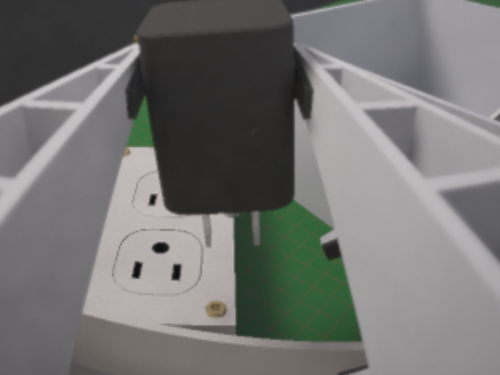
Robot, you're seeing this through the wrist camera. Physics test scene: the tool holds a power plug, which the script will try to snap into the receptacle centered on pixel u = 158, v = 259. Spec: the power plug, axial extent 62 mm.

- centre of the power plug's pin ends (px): (232, 227)
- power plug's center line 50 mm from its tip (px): (218, 62)
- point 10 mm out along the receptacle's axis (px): (155, 239)
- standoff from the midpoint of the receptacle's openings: 23.1 mm
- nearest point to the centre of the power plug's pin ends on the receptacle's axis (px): (151, 208)
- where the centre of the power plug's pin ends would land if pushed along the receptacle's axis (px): (232, 278)
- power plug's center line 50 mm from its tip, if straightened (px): (232, 62)

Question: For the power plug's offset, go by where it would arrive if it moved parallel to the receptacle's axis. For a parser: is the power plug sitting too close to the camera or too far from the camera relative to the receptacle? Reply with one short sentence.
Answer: It is too close to the camera.

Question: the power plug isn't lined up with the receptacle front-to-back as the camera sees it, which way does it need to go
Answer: back, away from the camera

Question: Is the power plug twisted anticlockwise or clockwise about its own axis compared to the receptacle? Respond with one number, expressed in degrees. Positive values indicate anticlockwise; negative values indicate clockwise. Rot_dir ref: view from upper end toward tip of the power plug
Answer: 1

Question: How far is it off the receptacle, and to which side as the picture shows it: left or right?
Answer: 22.8 mm to the right

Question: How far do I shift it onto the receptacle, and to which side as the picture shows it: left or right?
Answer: 22.8 mm to the left

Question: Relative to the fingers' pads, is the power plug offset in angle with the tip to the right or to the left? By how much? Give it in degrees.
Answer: right, 4°
